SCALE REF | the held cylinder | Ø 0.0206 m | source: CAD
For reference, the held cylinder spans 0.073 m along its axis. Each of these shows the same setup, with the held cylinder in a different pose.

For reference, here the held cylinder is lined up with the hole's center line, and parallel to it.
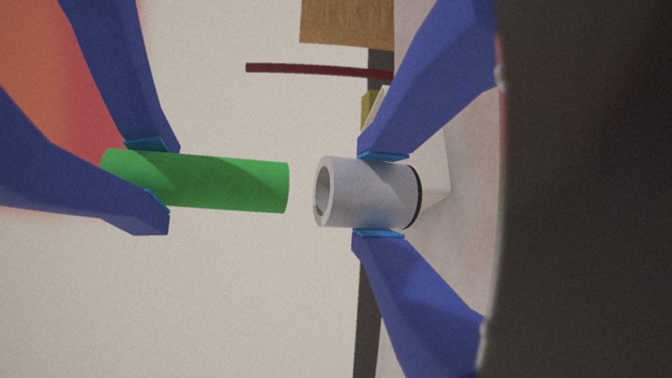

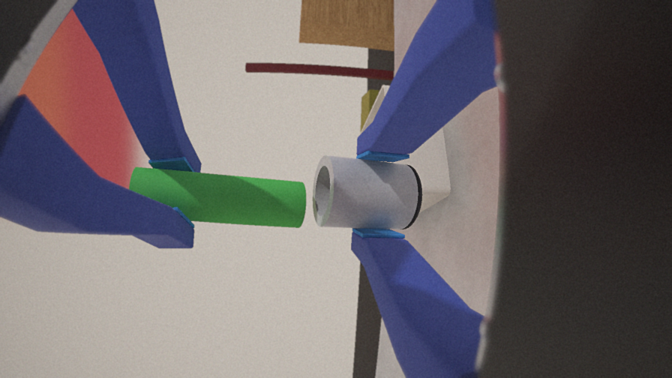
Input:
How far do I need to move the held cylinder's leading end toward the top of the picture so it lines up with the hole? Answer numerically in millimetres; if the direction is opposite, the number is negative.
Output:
6.6
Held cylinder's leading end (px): (299, 204)

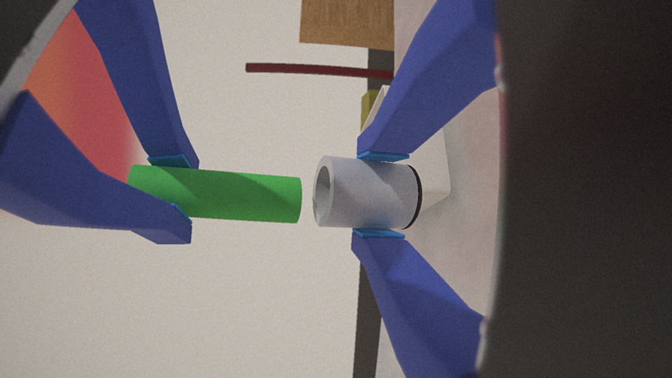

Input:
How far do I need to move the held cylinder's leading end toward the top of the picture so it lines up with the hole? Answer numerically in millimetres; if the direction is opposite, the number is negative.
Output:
4.8
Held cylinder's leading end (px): (296, 200)

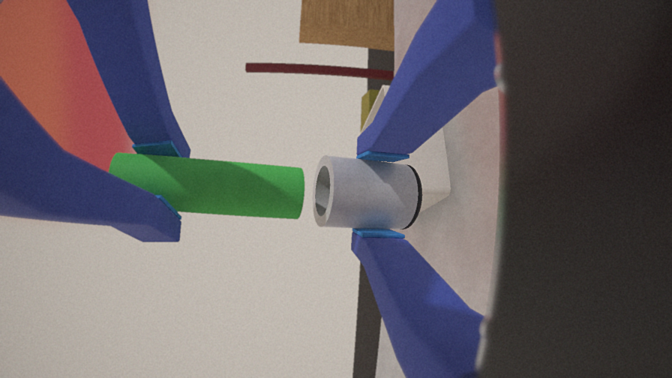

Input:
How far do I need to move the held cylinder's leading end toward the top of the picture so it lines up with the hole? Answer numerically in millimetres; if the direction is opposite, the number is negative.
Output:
1.7
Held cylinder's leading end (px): (298, 193)
